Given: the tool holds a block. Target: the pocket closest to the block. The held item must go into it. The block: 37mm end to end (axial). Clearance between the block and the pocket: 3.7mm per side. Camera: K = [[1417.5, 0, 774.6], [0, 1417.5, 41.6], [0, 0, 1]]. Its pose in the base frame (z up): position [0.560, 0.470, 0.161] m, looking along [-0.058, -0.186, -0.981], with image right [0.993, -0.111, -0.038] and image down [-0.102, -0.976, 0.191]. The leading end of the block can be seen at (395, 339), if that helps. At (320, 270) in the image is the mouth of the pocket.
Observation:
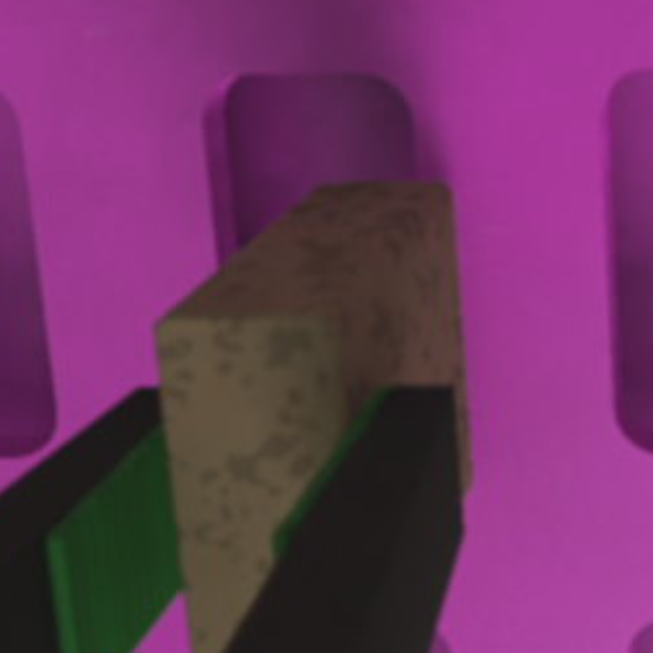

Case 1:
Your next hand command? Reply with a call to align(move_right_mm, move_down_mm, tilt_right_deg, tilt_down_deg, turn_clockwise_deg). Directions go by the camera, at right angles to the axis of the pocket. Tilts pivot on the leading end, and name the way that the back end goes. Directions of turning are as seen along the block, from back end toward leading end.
align(-7.8, -7.7, 0, 0, 0)
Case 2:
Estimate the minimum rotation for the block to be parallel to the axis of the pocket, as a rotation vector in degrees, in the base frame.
[0, 0, 0]
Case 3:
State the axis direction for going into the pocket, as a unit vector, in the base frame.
[0.00, 0.00, -1.00]
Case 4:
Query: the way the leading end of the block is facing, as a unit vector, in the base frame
[0.00, 0.00, -1.00]
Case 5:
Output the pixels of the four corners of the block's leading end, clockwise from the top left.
(317, 185), (449, 183), (471, 487), (344, 488)
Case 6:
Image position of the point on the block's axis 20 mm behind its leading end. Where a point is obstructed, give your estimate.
(331, 424)
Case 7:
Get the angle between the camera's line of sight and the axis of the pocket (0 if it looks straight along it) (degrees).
28.0
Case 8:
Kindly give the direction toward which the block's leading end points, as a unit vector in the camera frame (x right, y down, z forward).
[0.04, -0.19, 0.98]
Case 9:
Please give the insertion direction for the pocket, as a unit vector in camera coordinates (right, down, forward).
[0.04, -0.19, 0.98]
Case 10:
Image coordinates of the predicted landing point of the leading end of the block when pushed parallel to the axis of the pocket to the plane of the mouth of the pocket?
(396, 338)
